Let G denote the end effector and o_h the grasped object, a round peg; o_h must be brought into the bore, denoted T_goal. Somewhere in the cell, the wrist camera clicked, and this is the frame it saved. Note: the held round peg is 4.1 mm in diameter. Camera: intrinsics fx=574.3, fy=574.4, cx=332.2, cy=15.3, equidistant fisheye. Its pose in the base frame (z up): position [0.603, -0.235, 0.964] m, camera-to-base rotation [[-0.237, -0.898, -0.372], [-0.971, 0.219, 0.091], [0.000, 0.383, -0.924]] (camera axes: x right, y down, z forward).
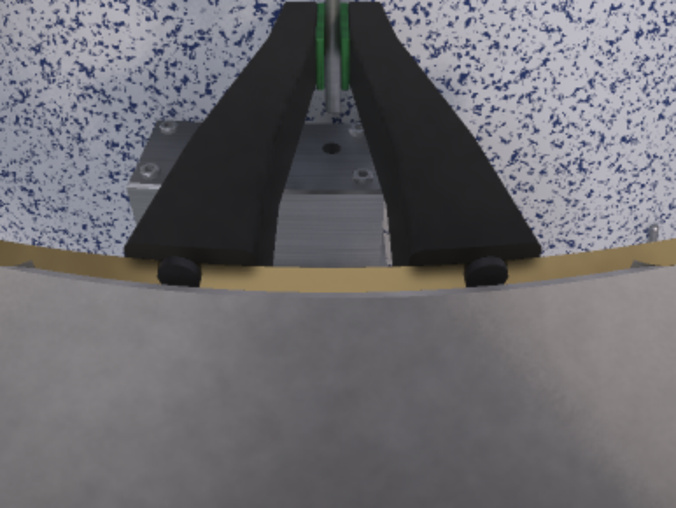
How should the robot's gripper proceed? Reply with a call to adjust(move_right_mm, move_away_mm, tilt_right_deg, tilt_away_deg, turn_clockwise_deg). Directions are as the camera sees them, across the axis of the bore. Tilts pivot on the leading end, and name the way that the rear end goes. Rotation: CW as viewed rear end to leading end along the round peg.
adjust(-0.3, -0.1, 0, 0, 0)
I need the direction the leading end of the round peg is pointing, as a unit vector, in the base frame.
[-0.97, 0.24, 0.00]
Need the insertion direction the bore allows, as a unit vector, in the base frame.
[-0.97, 0.24, 0.00]
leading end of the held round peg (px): (332, 113)
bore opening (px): (331, 148)
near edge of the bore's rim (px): (331, 153)
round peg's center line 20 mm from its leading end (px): (332, 47)
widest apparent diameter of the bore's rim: 19 px
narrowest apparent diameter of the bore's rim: 11 px
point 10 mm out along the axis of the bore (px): (331, 118)
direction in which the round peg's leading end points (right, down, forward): [0.00, 0.92, 0.38]
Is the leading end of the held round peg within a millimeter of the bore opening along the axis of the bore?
no
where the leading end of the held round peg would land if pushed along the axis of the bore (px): (332, 148)
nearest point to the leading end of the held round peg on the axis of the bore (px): (331, 113)
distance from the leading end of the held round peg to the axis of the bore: 0.3 mm
